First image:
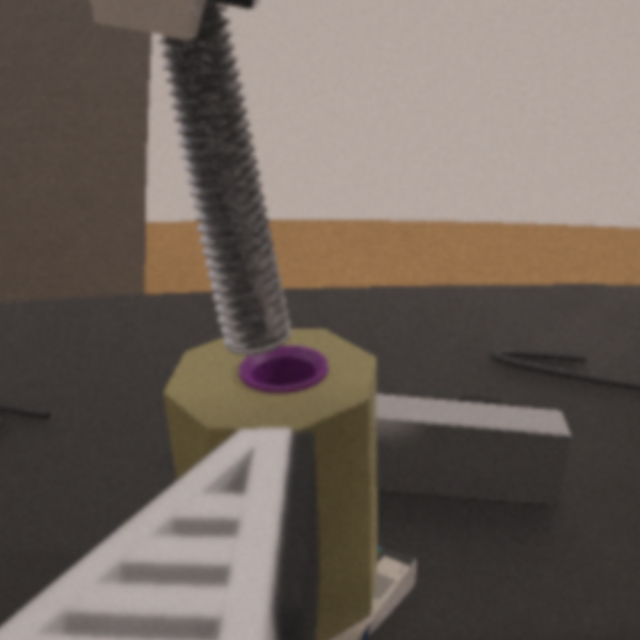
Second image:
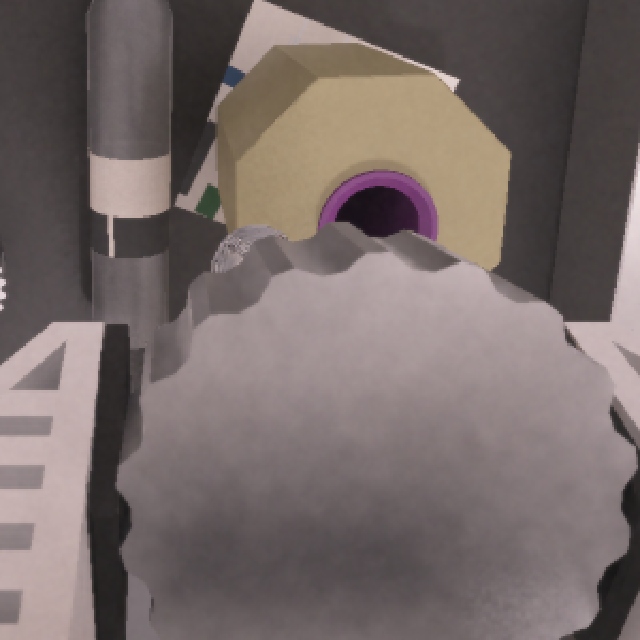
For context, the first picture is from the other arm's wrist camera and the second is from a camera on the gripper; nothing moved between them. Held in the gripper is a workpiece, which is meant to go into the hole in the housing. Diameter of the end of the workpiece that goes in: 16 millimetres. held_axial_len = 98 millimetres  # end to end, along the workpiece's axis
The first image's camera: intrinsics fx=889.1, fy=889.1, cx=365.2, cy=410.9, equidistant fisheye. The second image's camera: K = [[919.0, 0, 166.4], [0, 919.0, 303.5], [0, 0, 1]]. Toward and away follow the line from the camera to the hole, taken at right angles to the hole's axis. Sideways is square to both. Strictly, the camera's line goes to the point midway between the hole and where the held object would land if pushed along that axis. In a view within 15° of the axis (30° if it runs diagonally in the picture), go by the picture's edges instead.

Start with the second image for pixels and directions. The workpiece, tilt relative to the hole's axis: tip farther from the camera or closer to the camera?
farther
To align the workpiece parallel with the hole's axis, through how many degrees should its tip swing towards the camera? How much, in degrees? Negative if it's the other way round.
7
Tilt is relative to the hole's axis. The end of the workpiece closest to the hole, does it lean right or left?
It leans left.
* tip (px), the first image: (258, 340)
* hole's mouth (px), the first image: (283, 365)
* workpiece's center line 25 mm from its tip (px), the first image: (236, 239)
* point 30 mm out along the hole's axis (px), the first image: (277, 261)
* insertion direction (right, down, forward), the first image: [0.01, 0.85, 0.53]
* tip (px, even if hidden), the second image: (255, 267)
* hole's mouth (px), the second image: (378, 230)
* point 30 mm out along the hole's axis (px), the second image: (417, 278)
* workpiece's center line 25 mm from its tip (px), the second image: (270, 297)
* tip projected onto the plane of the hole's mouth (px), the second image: (245, 234)
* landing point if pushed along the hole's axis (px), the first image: (265, 419)
